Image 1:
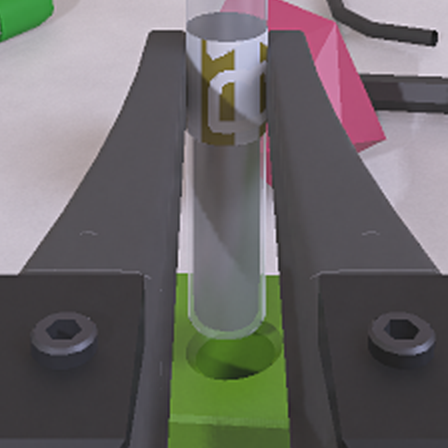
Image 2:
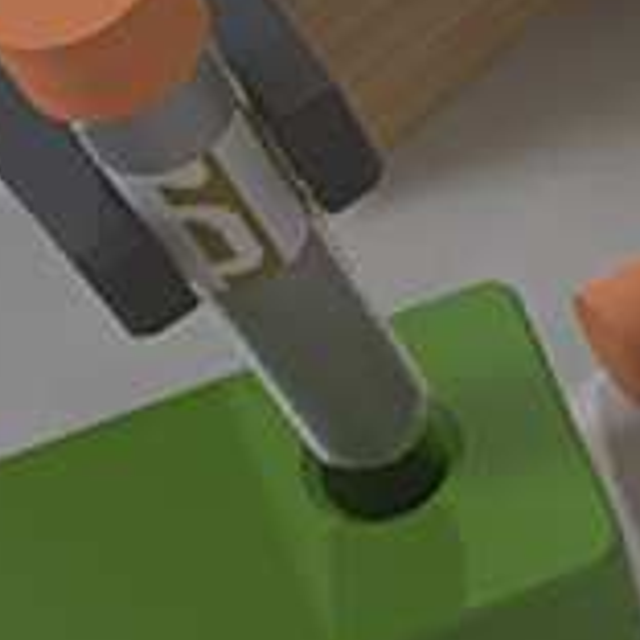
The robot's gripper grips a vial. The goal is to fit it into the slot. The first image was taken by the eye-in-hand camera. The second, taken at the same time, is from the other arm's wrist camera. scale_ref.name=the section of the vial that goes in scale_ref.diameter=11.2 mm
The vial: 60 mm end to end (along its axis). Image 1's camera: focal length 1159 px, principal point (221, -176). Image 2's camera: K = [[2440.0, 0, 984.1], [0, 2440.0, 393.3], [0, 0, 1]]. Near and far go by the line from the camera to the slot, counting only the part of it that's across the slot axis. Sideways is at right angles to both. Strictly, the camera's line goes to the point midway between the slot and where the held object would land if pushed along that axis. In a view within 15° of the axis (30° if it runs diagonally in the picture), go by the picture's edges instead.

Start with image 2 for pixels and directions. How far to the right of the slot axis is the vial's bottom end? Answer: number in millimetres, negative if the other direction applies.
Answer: 0.5
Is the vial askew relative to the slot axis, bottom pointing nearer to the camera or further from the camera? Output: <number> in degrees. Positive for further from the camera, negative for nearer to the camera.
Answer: 1.0
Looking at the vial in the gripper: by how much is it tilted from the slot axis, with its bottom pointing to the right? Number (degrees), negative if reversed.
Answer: 6.9
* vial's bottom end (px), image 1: (226, 317)
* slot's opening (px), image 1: (234, 347)
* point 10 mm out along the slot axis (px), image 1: (226, 285)
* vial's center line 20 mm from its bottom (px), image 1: (226, 190)
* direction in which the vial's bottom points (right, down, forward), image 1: [0.00, 0.98, 0.20]
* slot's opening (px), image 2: (382, 456)
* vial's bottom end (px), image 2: (371, 417)
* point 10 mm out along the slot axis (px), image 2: (355, 392)
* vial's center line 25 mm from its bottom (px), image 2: (262, 259)
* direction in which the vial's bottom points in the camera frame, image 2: [0.12, 0.50, 0.86]
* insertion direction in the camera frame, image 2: [0.02, 0.56, 0.83]
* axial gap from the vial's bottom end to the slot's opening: 5.1 mm
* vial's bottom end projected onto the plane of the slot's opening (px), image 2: (385, 449)
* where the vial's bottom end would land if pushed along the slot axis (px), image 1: (230, 349)
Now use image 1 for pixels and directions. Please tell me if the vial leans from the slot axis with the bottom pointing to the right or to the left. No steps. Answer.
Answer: left
